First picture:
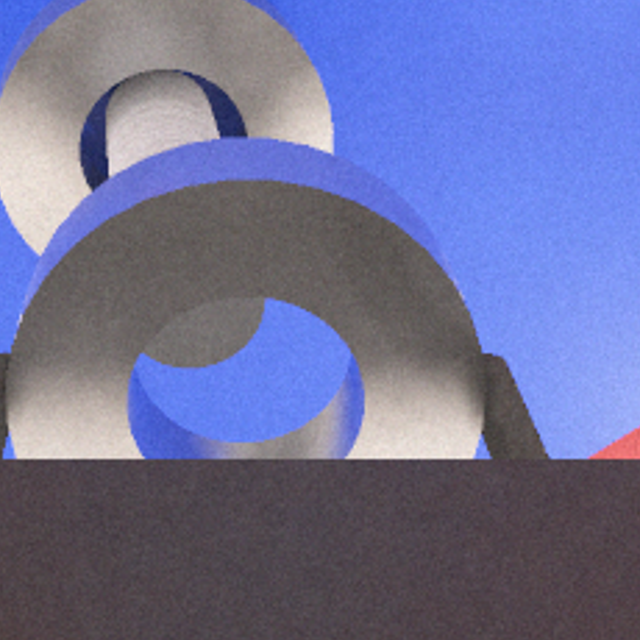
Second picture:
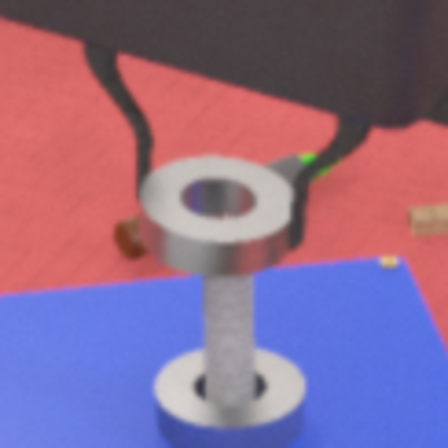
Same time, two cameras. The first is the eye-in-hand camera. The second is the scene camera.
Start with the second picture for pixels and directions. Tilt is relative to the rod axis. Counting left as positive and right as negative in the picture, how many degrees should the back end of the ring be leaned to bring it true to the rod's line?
4°
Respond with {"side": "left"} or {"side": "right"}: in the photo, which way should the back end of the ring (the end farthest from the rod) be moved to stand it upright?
{"side": "left"}
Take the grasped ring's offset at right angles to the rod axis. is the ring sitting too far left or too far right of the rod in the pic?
too far left
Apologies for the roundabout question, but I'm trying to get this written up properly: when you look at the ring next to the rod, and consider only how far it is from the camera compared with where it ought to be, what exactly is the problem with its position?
It's too far from the camera
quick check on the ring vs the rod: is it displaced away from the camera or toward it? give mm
away from the camera, 4.8 mm
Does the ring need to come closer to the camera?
Yes.
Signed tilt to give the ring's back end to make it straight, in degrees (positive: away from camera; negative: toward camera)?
+4°
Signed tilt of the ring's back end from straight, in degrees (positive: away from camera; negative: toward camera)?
-4°
